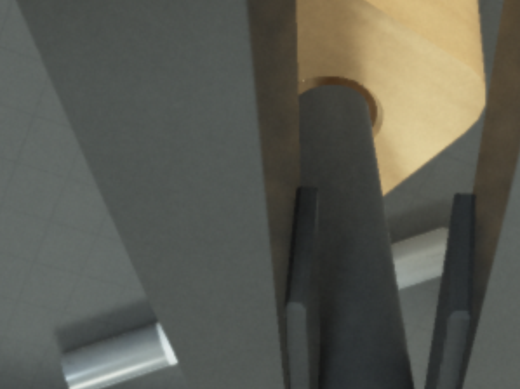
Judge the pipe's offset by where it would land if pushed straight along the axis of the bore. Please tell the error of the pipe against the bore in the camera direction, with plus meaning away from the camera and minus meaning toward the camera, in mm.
-3.7 mm

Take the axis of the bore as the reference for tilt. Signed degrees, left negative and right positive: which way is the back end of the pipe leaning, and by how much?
+5°

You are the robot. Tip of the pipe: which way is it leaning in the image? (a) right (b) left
b

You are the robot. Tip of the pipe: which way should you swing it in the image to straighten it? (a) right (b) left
a
